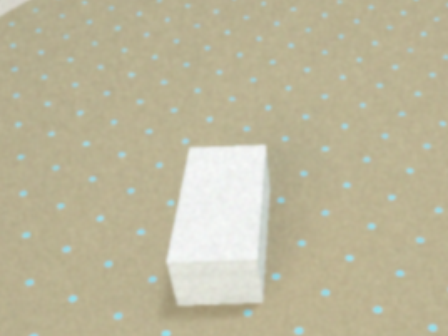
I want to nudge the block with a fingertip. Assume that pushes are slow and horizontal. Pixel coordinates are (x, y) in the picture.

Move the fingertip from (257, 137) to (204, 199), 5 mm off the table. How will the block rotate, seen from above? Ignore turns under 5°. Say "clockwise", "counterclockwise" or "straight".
counterclockwise
